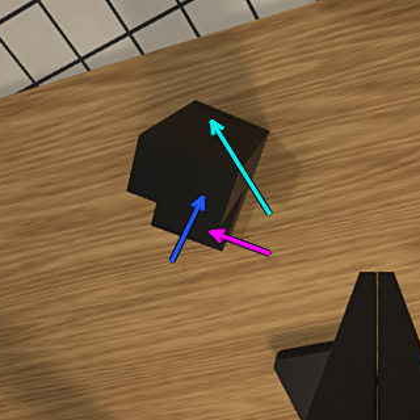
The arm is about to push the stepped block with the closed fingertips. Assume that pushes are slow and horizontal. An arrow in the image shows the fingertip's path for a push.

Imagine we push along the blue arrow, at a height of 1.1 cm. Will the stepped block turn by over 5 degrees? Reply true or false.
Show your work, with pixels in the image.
The push goes from (172, 260) to (202, 197).
In the image, it goes mostly up.
The center of mass is at (205, 173). Projected to the push's height, it's at (213, 164).
The push's line passes through the center of mass.
Pushing up, through the center of mass, slides it with almost no turn.
Answer: false
